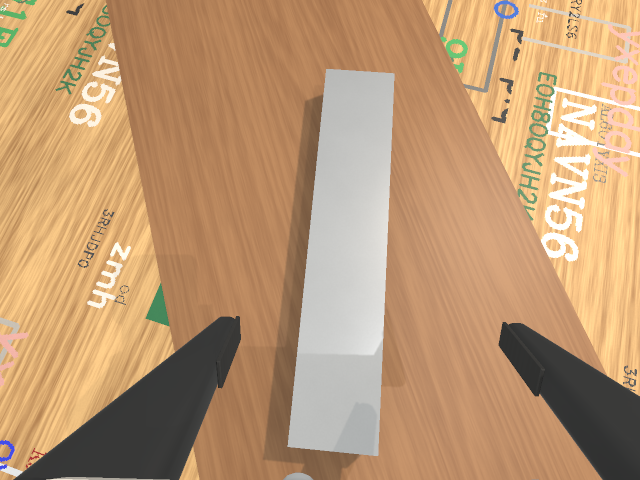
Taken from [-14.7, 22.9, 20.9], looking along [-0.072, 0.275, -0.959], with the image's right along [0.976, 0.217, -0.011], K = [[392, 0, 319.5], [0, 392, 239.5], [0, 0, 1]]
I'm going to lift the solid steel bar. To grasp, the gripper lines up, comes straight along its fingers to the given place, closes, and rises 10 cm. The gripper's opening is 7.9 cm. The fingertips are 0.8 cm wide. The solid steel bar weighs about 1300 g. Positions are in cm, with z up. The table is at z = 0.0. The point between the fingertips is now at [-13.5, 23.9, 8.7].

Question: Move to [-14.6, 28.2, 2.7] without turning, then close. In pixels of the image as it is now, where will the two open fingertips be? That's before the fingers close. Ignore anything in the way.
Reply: [269, 242] and [433, 245]

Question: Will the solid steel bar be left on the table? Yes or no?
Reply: Yes

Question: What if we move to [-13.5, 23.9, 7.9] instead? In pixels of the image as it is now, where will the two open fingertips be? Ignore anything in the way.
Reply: [245, 329] and [489, 334]

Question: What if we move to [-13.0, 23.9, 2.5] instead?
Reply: [278, 339] and [452, 343]
